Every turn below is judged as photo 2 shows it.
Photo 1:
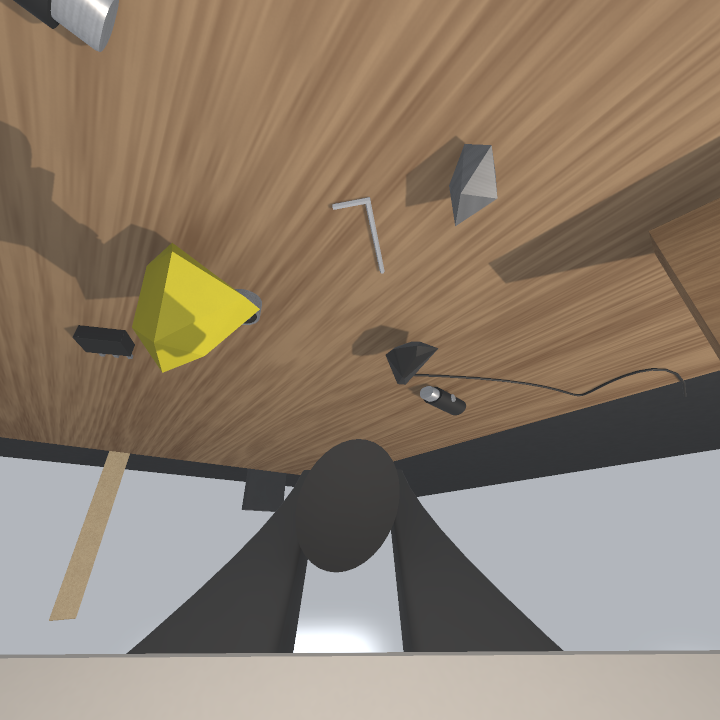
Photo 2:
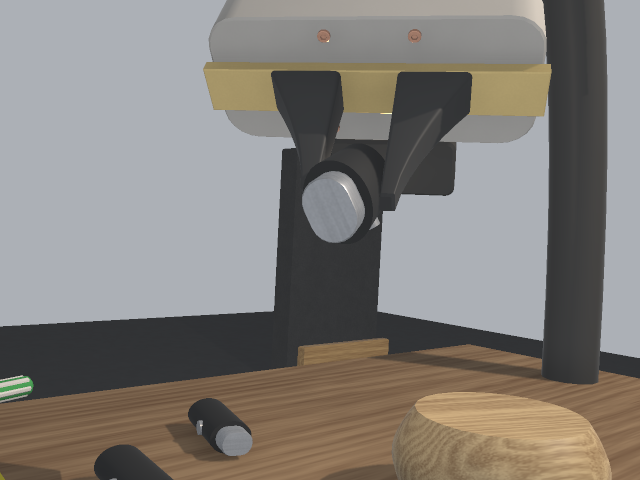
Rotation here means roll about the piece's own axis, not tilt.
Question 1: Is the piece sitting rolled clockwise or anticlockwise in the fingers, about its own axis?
anticlockwise
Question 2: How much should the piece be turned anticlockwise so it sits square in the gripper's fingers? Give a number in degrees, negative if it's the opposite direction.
-25.6
